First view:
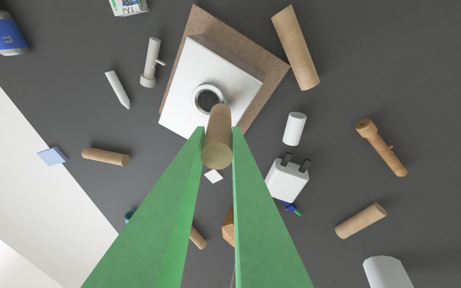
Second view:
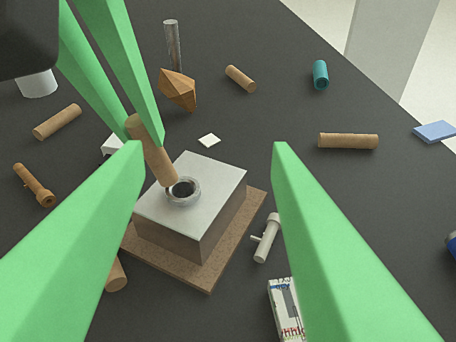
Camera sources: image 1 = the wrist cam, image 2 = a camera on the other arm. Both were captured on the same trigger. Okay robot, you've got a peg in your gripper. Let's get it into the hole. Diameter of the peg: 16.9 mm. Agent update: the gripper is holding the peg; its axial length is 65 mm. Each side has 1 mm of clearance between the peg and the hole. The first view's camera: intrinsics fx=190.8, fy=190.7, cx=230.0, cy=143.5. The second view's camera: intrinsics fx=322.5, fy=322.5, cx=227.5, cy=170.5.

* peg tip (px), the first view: (220, 113)
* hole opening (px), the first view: (207, 102)
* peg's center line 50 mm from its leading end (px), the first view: (218, 142)
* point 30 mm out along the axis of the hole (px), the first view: (194, 117)
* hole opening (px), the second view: (182, 188)
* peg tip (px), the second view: (169, 179)
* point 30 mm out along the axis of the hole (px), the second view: (178, 161)
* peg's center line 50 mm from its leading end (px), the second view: (144, 135)
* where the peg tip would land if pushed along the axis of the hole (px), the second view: (169, 182)
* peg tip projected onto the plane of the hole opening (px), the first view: (221, 111)
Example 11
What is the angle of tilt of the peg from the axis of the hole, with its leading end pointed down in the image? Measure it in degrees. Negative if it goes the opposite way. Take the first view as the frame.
3
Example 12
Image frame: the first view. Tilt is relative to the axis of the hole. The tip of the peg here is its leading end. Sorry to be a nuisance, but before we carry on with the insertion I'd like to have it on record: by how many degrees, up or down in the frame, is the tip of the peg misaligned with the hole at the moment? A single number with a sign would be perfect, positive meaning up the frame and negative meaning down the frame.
-3°
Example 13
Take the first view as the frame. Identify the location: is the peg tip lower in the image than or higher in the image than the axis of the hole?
lower
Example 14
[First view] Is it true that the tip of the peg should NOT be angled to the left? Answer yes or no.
yes
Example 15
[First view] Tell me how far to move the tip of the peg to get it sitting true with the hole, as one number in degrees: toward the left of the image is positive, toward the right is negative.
-12°
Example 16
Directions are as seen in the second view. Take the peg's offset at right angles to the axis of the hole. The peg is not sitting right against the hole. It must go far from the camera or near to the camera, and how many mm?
Near to the camera, by 9.8 mm.
